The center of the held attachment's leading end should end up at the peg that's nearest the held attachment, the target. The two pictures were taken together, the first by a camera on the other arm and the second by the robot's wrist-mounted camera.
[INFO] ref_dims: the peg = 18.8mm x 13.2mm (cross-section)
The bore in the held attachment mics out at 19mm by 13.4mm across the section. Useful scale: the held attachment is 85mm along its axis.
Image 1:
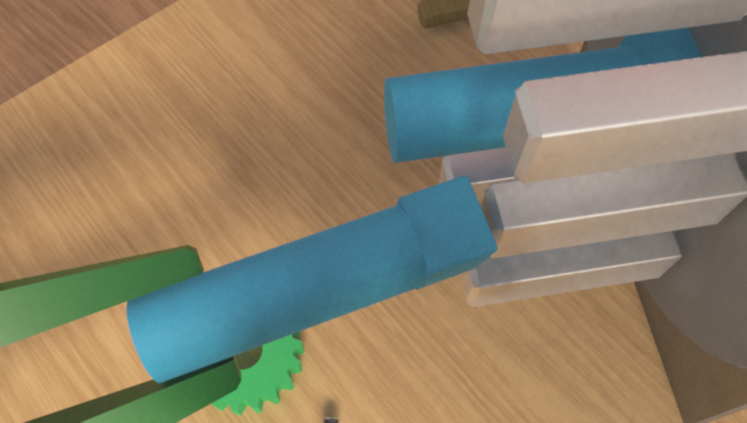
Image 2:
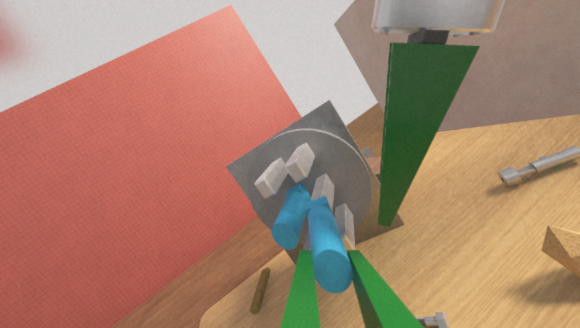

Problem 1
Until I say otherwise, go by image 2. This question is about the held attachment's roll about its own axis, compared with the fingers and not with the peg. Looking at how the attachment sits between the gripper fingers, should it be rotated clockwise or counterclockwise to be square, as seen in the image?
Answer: Clockwise

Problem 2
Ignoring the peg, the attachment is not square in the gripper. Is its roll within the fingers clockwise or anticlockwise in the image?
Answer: Anticlockwise

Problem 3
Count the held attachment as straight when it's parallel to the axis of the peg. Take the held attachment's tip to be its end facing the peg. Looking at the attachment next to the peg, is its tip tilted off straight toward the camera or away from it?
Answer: Its tip is tilted off away from the camera.

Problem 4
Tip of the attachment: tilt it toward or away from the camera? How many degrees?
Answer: Toward, 8°

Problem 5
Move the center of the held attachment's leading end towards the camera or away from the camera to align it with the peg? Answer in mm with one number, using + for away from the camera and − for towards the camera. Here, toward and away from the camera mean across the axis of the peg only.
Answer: -1

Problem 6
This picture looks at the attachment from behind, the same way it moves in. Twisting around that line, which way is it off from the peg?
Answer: Clockwise.

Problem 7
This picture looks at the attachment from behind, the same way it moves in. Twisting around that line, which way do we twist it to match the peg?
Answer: Counterclockwise.

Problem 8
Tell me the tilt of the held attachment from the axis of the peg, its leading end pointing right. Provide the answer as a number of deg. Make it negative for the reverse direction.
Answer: -9

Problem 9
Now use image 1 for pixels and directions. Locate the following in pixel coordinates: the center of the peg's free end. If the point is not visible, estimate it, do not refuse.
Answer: (485, 223)

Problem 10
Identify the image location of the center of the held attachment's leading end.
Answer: (471, 223)

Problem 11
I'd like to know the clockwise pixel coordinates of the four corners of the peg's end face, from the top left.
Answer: (484, 188), (495, 228), (485, 255), (475, 217)

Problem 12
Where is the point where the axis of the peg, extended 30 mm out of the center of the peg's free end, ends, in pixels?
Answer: (370, 240)

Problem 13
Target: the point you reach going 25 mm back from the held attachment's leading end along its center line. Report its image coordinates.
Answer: (381, 256)

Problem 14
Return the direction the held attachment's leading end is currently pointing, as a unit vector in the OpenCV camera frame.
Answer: [0.93, -0.32, 0.16]

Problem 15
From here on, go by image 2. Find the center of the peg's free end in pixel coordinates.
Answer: (320, 209)

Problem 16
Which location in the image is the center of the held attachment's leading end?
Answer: (319, 212)

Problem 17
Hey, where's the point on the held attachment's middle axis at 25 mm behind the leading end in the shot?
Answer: (322, 224)

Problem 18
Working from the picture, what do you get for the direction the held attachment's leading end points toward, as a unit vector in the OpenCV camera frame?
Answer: [0.03, -0.20, 0.98]

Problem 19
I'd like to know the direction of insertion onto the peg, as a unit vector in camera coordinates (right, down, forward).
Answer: [0.20, -0.31, 0.93]

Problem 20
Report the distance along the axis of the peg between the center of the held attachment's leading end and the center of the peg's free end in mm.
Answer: 3 mm

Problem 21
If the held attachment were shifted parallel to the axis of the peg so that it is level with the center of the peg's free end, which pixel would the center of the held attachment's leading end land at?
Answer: (320, 210)

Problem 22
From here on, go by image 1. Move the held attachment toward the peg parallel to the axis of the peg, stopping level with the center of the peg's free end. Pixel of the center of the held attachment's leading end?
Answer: (484, 221)
